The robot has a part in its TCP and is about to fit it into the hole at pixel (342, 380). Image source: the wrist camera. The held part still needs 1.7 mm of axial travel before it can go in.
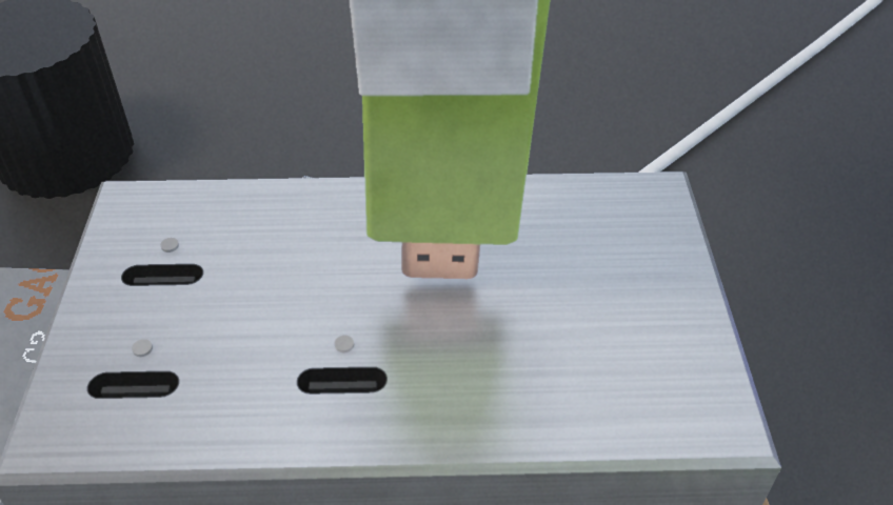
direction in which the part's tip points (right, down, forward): [-0.04, 0.71, 0.70]
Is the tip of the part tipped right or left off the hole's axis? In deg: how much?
left, 2.6 deg
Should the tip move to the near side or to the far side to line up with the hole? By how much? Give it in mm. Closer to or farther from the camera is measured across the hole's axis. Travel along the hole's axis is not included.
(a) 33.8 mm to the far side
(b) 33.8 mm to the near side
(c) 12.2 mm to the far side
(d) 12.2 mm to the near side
d
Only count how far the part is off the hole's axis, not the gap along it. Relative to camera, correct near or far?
Near
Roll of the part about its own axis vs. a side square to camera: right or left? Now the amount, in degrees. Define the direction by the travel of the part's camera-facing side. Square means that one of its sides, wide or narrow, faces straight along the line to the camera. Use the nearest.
right, 2.2 deg
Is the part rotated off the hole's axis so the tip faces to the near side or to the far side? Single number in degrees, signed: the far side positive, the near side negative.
-1.1
